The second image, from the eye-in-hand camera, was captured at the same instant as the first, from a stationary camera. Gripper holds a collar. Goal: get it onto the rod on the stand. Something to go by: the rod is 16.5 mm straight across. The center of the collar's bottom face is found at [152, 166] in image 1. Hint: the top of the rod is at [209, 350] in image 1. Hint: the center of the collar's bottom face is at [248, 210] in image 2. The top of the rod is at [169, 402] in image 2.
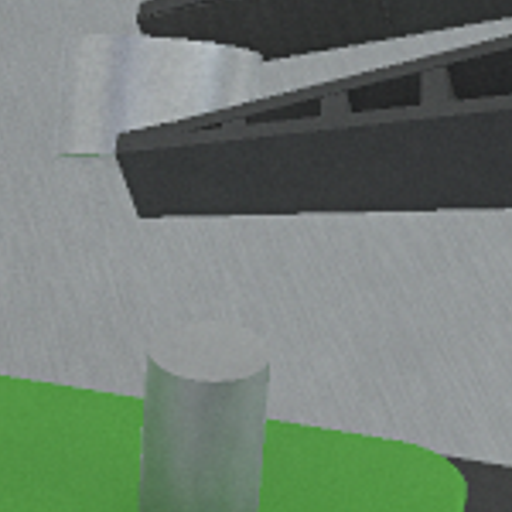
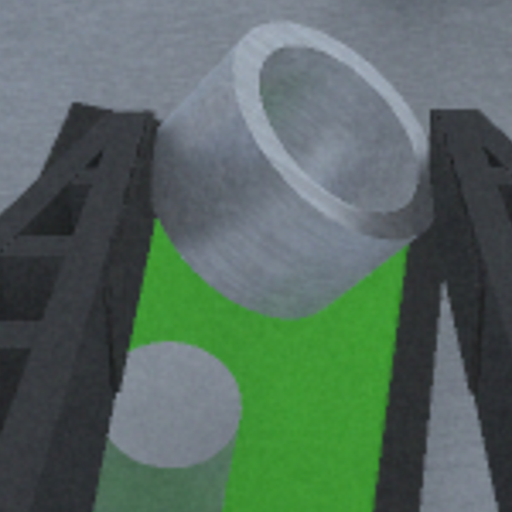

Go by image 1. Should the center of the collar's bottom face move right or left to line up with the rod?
Right
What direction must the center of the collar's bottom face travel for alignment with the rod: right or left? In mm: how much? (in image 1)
Right, 9 mm
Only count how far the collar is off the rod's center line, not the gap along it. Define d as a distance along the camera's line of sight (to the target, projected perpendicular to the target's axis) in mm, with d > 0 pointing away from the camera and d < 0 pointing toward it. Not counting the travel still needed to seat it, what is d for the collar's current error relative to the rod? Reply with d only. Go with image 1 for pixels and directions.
6
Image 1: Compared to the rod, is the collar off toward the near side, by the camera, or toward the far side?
Toward the far side, 6 mm.
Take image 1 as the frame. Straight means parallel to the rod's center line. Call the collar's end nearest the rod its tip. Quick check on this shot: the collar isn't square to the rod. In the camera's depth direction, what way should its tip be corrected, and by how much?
Away from the camera, 29°
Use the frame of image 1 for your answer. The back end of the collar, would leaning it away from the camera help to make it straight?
No
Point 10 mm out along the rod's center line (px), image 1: [214, 284]
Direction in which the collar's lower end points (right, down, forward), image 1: [-0.07, 0.99, -0.08]
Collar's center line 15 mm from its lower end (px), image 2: [336, 130]
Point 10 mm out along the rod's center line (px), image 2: [175, 352]
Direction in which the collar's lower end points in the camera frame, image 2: [-0.58, 0.57, 0.58]
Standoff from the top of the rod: 24 mm
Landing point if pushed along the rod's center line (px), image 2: [226, 338]
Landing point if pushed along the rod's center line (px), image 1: [142, 323]
